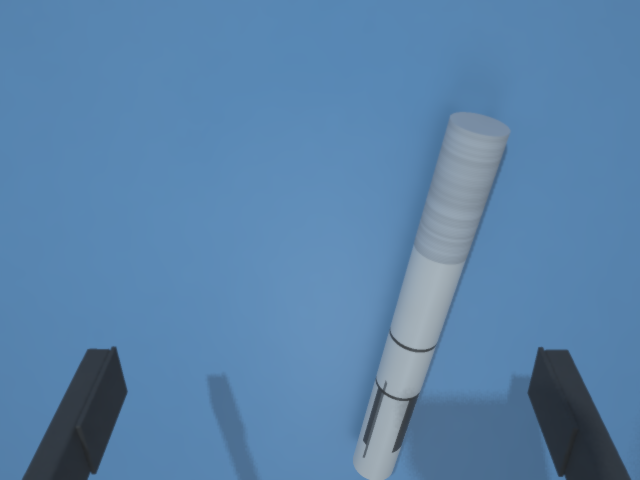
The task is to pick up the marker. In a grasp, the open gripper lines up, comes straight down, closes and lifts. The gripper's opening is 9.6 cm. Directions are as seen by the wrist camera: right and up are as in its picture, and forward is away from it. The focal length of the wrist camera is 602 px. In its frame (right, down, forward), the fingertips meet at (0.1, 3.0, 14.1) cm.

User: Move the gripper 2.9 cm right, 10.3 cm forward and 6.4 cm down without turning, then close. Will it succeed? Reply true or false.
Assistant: false
